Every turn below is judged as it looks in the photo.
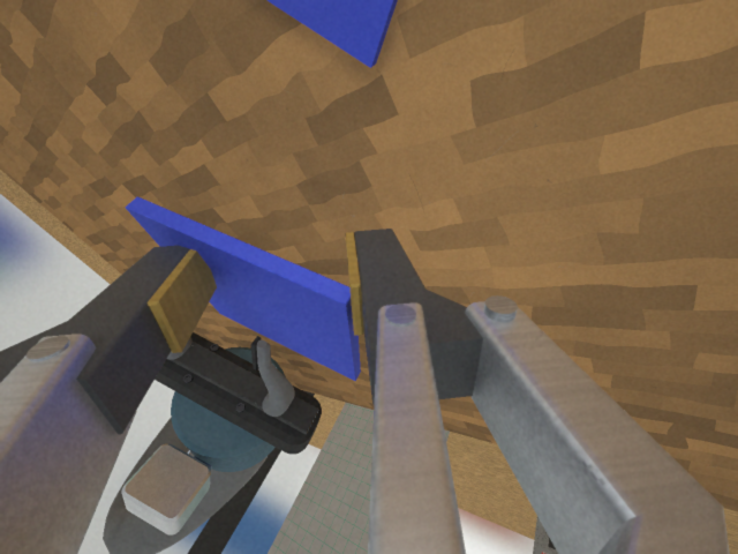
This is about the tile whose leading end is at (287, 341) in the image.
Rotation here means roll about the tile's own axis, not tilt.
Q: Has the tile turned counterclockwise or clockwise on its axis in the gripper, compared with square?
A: clockwise
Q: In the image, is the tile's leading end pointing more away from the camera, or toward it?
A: away
